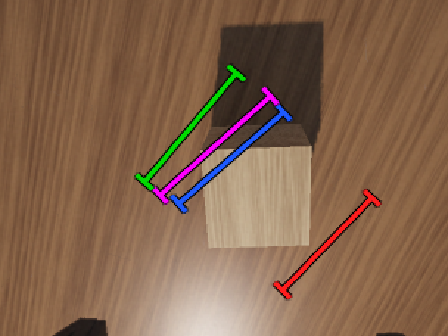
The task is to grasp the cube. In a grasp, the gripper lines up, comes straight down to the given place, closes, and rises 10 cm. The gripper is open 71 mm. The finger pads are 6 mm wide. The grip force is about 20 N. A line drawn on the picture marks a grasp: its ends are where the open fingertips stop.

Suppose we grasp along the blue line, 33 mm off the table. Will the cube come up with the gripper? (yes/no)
no
